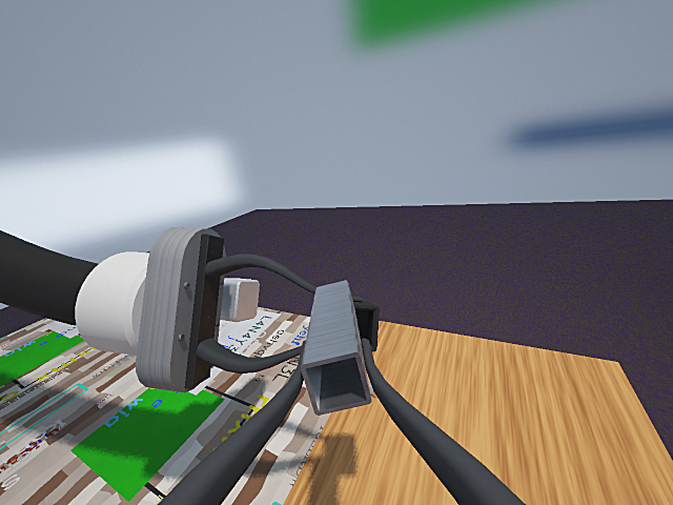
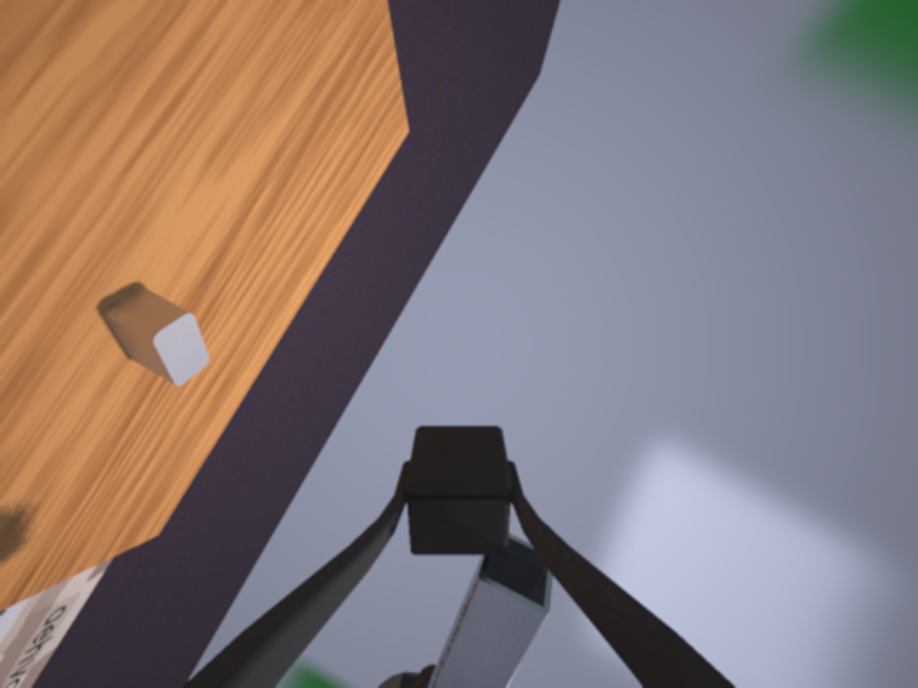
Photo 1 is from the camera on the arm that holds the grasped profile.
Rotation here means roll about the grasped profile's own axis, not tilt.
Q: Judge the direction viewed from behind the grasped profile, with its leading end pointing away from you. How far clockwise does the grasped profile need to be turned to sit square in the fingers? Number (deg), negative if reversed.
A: 13

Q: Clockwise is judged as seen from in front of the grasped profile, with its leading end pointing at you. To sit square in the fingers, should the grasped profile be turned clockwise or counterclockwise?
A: Counterclockwise

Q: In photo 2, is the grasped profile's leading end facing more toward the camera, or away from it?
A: Toward
